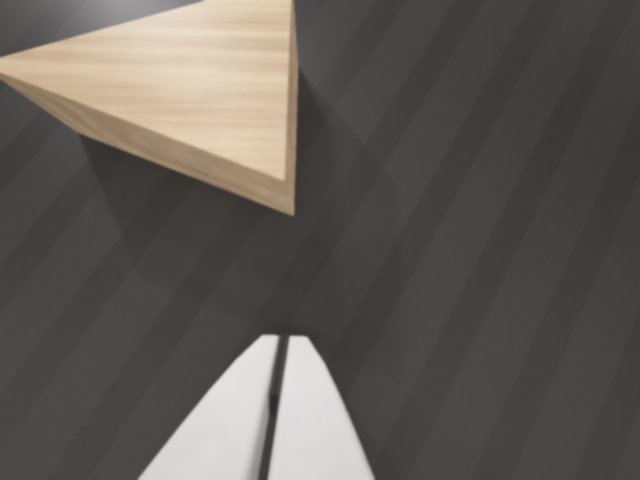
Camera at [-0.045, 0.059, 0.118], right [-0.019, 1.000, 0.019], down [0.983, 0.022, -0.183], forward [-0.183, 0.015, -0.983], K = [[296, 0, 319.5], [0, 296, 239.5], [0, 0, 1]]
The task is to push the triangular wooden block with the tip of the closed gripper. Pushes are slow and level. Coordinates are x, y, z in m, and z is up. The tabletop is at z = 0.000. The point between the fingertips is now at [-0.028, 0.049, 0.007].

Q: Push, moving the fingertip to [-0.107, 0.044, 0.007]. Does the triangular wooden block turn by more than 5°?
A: Yes

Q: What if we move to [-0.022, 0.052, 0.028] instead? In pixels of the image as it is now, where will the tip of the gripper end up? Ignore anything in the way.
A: [288, 377]

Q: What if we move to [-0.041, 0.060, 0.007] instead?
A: [316, 306]
